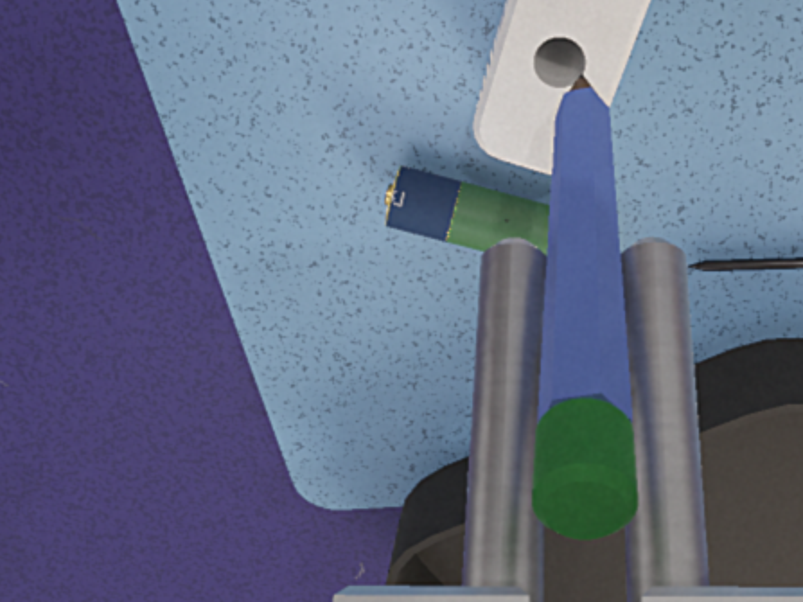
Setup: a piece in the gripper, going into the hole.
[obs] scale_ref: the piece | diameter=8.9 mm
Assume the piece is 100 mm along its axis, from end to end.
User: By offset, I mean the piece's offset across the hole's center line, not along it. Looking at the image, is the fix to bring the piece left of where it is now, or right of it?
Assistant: The fix is to bring it left.
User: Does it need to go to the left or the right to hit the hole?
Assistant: left
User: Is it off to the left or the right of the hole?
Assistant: right
